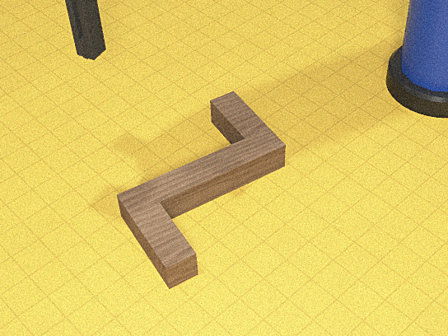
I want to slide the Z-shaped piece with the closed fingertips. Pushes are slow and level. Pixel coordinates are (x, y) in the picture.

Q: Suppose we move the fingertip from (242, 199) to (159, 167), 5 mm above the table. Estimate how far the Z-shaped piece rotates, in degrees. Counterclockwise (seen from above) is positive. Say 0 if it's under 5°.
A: 31
